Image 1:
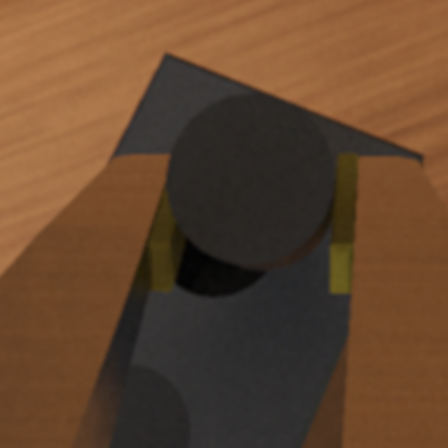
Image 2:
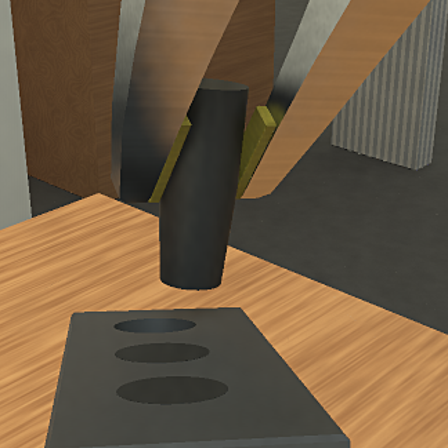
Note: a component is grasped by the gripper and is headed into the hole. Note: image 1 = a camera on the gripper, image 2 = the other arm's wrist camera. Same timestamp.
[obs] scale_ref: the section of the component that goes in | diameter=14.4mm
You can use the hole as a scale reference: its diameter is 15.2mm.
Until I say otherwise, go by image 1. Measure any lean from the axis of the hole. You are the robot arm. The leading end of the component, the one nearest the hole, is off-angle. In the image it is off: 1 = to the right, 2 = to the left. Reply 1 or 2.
1
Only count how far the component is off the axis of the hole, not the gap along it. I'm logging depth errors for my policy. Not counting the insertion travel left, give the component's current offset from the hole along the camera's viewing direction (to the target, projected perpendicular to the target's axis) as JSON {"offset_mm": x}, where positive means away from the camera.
{"offset_mm": -2}
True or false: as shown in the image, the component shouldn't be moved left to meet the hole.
False
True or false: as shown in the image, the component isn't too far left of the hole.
True
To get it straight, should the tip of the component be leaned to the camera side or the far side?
Lean it 11° to the camera side.
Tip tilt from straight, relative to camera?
11° away from the camera.
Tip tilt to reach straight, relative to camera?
11° toward the camera.
